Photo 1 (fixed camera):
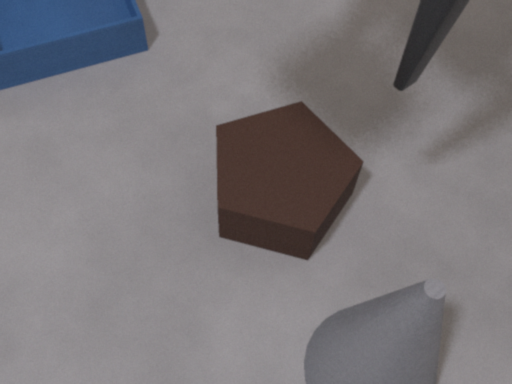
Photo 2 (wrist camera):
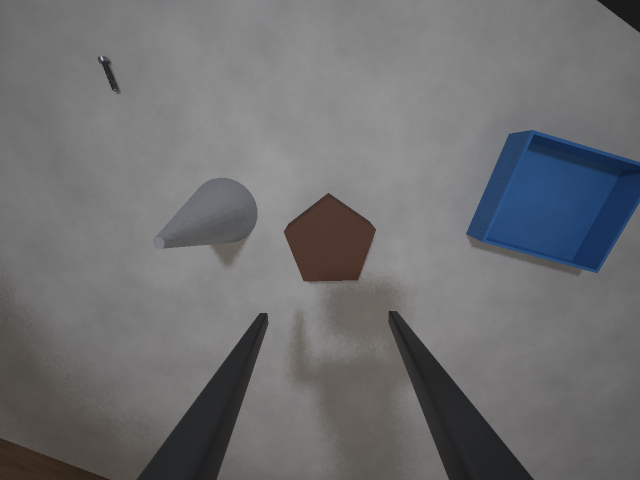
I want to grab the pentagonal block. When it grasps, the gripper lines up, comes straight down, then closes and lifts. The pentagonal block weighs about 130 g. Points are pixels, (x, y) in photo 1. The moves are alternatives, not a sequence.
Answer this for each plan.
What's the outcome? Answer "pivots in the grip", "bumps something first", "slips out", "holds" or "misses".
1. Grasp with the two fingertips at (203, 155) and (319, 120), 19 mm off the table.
holds
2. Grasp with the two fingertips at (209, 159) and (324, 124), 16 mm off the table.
holds
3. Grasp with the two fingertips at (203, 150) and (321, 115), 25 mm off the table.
holds
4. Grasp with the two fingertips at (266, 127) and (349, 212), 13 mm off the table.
holds
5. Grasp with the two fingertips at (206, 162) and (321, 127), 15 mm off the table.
holds
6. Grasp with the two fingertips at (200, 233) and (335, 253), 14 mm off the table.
slips out
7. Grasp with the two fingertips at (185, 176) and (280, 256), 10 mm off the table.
slips out
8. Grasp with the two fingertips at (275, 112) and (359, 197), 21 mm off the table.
holds
